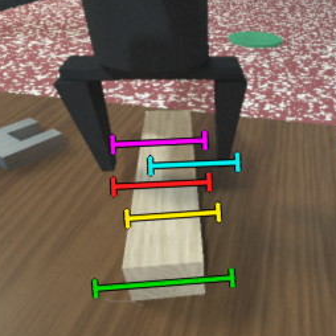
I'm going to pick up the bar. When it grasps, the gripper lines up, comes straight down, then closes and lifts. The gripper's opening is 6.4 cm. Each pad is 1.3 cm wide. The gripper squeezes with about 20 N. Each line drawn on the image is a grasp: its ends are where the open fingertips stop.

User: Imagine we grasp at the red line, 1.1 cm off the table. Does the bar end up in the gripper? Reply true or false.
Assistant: true
